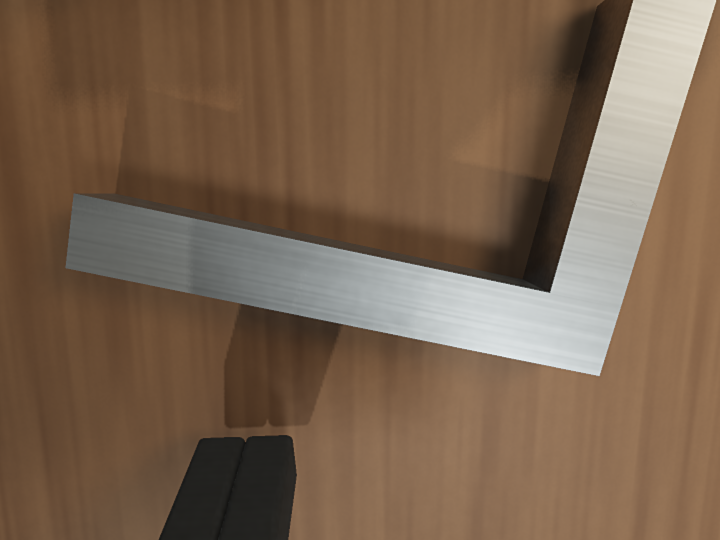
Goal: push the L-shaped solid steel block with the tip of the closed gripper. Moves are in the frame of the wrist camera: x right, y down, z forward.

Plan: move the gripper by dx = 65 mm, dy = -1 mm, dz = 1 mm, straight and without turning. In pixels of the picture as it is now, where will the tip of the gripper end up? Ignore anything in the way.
(536, 452)

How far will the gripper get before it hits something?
All the way

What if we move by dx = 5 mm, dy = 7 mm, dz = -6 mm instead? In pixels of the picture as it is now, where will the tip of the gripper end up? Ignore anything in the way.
(264, 504)
